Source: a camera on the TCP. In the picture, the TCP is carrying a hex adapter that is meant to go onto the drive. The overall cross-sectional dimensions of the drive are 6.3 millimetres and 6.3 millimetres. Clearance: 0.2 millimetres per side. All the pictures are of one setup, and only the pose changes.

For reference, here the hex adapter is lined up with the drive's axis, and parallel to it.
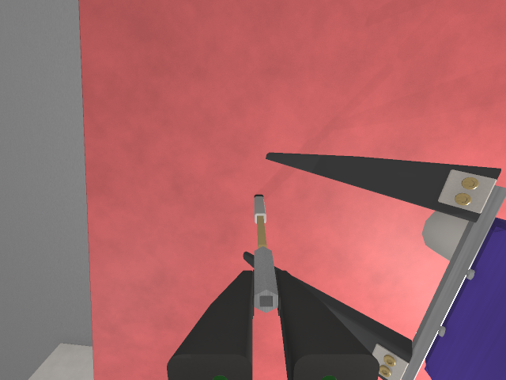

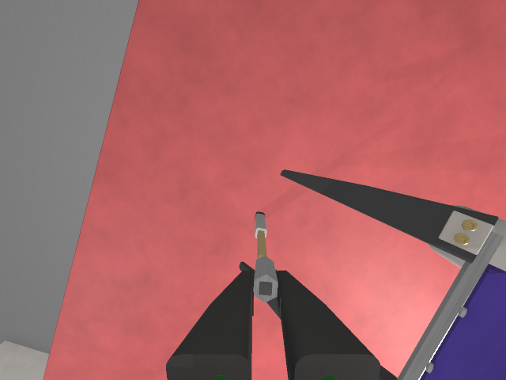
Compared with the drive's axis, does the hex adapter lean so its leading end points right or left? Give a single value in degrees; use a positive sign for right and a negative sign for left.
0

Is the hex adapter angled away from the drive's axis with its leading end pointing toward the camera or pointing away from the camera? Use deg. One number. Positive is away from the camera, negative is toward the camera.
12

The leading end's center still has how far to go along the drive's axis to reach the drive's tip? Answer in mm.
10.8 mm
